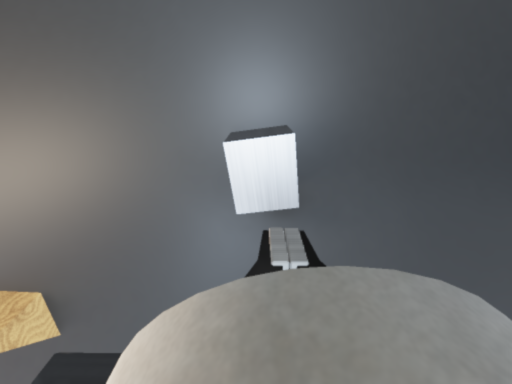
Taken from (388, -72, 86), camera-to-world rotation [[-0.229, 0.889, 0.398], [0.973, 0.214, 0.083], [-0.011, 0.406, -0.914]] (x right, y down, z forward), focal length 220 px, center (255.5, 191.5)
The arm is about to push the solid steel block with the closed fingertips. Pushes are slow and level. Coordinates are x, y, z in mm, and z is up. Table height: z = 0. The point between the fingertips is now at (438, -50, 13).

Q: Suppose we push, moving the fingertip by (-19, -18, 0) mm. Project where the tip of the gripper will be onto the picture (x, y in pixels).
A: (248, 187)

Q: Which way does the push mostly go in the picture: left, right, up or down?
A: up

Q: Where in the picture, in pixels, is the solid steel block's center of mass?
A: (262, 167)

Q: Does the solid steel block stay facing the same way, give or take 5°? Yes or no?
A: No

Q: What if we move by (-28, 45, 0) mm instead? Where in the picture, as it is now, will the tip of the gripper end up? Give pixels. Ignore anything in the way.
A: (421, 202)

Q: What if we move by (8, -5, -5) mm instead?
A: (265, 245)

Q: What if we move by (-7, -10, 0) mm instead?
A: (262, 220)
